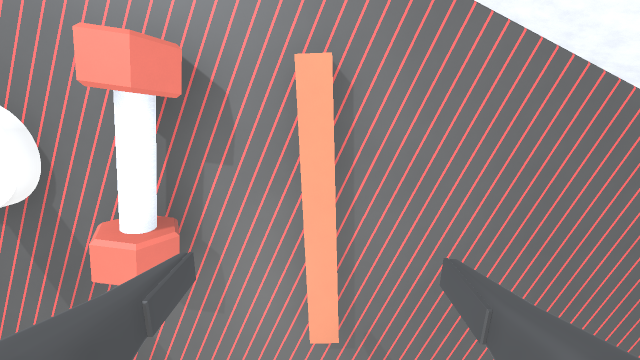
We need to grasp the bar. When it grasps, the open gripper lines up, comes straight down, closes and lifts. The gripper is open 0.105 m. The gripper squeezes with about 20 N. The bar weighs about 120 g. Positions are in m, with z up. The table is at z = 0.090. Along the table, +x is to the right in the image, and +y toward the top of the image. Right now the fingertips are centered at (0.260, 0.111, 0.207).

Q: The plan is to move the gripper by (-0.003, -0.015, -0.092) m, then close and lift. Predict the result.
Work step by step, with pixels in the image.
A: Open fingertips: (247, 218) and (383, 221)
Their height above the table: 0.025 m
Way in: clear.
Between the pads: nothing. They close 0.004 m short of it.
Answer: The fingers miss it, and close on air.
